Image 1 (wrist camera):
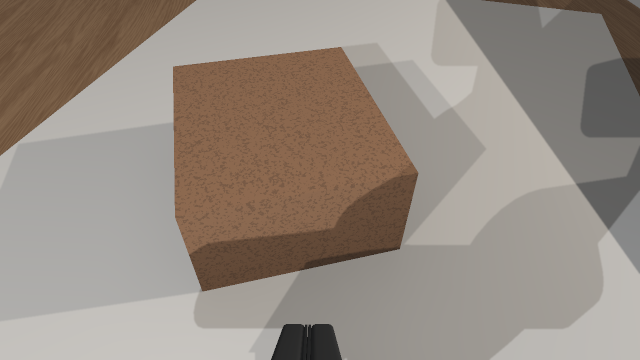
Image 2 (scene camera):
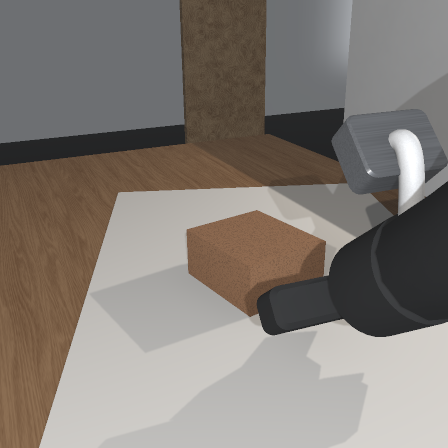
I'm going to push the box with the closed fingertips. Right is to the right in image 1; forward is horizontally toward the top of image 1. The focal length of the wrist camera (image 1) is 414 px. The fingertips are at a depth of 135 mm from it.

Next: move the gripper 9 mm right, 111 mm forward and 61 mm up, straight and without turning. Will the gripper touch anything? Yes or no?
Yes

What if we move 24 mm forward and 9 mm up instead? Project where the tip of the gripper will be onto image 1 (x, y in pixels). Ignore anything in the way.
(309, 275)

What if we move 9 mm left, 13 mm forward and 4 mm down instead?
(283, 323)

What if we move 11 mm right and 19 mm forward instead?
(339, 301)
